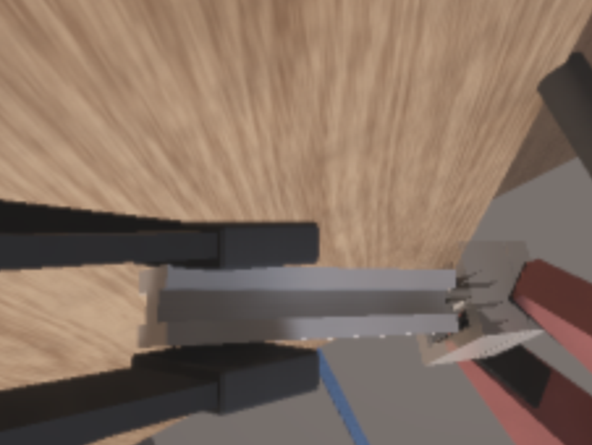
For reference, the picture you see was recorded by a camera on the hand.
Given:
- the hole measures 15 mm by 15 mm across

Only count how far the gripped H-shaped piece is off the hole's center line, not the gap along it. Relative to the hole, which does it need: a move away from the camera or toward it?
away

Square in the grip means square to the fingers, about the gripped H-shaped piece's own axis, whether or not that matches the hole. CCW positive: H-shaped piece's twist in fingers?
+9°

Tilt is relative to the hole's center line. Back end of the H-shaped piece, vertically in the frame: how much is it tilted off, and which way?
3°, up

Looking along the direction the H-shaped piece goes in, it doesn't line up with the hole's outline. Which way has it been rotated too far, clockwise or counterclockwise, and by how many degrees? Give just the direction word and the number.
clockwise 16
